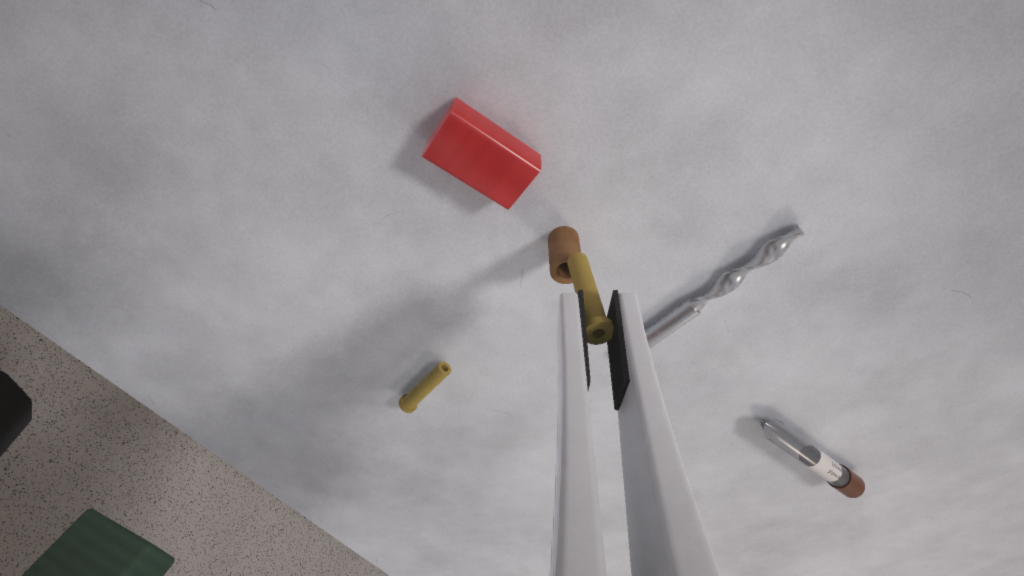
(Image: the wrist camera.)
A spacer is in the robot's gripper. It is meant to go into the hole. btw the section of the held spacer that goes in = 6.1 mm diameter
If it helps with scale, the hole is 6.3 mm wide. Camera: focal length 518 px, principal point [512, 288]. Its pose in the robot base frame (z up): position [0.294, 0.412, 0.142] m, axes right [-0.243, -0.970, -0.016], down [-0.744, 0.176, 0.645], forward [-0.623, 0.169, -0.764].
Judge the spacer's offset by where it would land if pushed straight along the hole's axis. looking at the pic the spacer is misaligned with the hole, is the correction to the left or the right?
to the left
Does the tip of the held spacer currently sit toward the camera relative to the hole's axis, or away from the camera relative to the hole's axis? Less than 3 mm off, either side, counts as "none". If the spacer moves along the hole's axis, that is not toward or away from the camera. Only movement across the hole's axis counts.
Toward
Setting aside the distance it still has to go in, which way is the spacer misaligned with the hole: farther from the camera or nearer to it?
Nearer
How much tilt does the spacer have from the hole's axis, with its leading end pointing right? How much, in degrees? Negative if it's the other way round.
-6
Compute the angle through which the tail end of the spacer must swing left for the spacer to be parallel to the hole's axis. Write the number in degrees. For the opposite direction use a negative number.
6
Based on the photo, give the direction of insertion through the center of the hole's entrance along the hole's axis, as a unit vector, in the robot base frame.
[0.00, 0.00, -1.00]
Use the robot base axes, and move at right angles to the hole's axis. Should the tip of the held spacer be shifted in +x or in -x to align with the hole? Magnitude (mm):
-x, 4 mm
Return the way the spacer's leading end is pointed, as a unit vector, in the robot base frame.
[0.02, 0.09, -1.00]
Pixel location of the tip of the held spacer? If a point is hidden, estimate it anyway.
[577, 260]
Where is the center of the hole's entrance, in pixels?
[566, 271]
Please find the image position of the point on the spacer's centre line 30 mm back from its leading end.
[598, 331]
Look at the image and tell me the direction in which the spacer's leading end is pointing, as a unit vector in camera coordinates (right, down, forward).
[-0.08, -0.64, 0.76]
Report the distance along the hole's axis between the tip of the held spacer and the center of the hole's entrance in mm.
2 mm
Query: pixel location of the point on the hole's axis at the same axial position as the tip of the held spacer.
[567, 274]
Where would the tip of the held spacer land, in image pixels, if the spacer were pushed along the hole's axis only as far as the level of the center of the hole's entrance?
[577, 257]
